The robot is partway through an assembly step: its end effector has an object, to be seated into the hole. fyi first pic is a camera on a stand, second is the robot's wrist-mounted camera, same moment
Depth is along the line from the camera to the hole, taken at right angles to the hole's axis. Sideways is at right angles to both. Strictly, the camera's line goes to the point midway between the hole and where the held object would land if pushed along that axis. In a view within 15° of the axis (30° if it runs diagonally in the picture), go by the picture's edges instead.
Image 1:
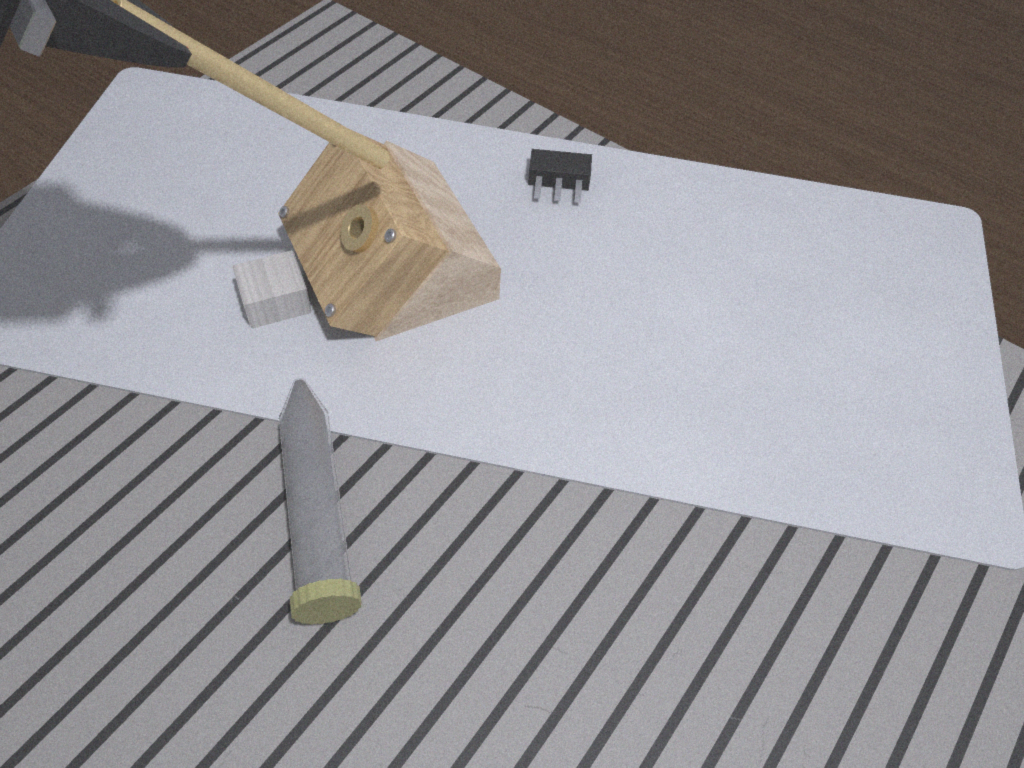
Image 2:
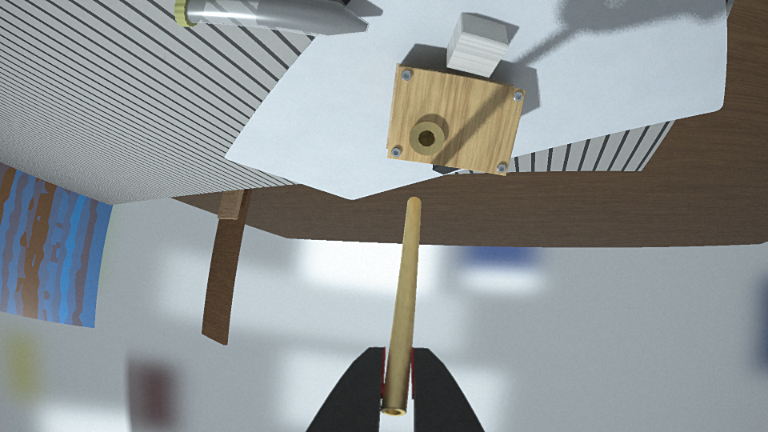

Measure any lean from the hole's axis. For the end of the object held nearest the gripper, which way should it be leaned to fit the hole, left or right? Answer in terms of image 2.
right
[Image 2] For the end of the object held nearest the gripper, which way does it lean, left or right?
left
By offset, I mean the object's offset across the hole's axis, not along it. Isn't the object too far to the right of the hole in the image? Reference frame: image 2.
No
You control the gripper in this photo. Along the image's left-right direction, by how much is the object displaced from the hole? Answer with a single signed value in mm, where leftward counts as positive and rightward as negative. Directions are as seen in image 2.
+15.2 mm
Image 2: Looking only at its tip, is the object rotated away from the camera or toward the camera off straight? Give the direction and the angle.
Toward the camera, 5°
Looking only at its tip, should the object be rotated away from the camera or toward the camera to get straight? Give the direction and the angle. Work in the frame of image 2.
Away from the camera, 5°
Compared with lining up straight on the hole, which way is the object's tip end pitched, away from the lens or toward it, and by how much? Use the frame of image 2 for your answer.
Toward the lens, 5°
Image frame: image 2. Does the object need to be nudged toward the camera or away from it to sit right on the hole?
Toward it
